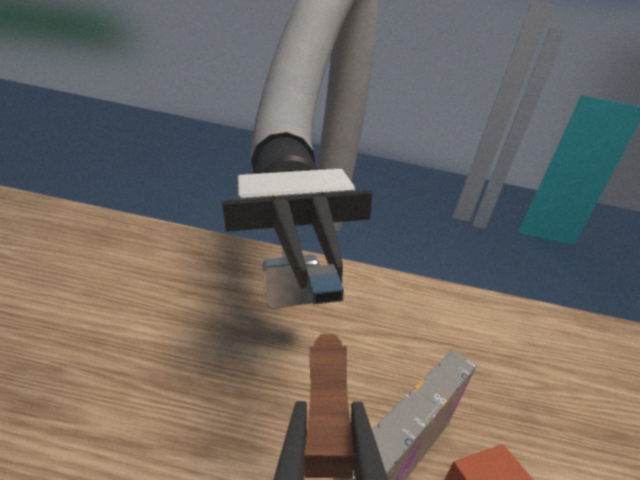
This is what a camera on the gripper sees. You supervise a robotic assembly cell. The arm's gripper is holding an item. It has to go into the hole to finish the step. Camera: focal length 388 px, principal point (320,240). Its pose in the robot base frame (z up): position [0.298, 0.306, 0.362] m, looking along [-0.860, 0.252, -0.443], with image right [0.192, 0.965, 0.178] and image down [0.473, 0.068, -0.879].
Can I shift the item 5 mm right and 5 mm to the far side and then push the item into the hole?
No. Tilt the item's back end 11 degrees right and 3 degrees to the far side, pivoting on its tip. Then make that move, and slide it straight in.
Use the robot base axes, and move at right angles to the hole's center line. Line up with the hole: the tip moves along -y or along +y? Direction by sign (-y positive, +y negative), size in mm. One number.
-7
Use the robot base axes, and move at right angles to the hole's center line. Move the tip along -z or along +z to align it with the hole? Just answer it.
-z
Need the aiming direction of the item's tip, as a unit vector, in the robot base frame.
[-0.98, 0.20, 0.05]
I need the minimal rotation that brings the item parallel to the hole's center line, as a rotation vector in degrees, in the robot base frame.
[0, -2, 11]
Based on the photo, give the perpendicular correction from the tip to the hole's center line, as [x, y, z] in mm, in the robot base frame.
[0.0, 7.0, -2.2]
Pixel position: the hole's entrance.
(328,297)
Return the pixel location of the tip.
(327,335)
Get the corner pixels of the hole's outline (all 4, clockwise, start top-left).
(315,294), (341,291), (341,300), (315,303)
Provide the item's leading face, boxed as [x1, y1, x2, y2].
[320, 333, 334, 337]
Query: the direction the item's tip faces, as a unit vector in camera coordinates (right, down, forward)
[0.01, -0.49, 0.87]
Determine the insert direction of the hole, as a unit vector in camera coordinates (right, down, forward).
[-0.19, -0.49, 0.85]
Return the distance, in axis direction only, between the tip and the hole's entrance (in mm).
29 mm
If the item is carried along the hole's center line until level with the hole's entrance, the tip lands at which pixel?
(315,293)
